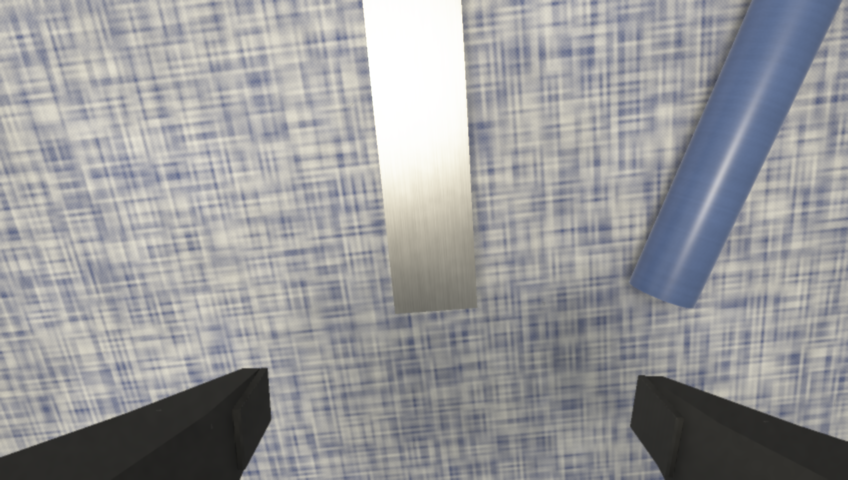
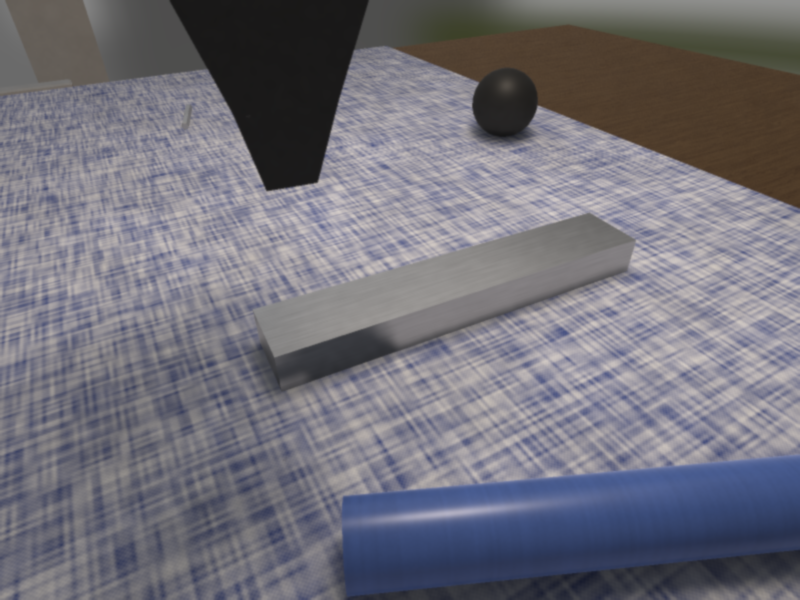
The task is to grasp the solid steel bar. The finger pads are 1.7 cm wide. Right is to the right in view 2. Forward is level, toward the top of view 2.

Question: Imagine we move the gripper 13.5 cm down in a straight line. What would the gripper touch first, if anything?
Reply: The table
